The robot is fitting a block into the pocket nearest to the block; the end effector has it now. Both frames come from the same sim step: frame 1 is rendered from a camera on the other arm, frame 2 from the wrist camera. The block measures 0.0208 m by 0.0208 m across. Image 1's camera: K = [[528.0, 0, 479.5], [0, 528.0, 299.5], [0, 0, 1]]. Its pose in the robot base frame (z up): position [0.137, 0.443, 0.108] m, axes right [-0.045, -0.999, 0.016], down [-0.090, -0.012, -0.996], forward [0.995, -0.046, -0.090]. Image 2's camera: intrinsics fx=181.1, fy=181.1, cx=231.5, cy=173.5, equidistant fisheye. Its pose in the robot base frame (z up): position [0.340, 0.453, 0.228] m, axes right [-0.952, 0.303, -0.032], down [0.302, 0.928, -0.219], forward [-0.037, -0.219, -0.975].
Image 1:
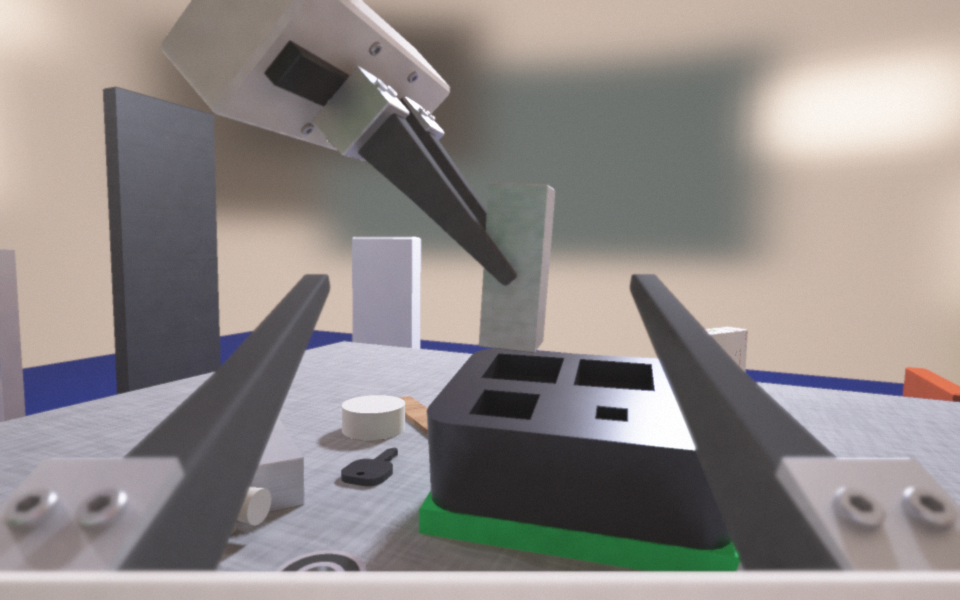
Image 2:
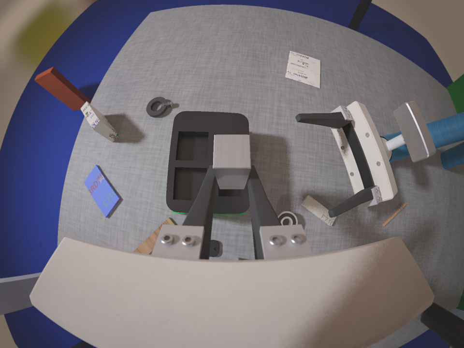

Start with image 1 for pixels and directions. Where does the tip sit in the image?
(512, 344)
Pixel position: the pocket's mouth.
(505, 403)
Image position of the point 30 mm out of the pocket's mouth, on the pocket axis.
(504, 330)
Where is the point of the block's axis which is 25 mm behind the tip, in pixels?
(516, 279)
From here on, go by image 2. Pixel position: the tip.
(231, 177)
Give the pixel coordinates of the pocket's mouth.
(230, 184)
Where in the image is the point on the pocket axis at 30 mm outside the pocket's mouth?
(234, 179)
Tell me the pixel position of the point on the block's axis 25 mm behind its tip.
(231, 168)
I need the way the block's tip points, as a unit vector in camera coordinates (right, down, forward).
[0.00, 0.27, 0.96]
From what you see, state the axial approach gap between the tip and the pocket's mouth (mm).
24
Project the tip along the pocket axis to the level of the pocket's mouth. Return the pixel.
(229, 182)
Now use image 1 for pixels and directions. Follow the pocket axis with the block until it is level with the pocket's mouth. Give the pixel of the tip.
(512, 403)
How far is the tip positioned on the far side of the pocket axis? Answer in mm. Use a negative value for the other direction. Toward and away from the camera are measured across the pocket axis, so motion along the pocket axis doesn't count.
1
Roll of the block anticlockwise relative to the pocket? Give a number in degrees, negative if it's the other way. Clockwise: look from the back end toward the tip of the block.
0
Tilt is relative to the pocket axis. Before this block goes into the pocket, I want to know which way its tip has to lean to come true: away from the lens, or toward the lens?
Away from the lens
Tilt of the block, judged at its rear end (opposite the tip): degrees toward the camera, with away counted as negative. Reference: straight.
-6°
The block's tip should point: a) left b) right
b
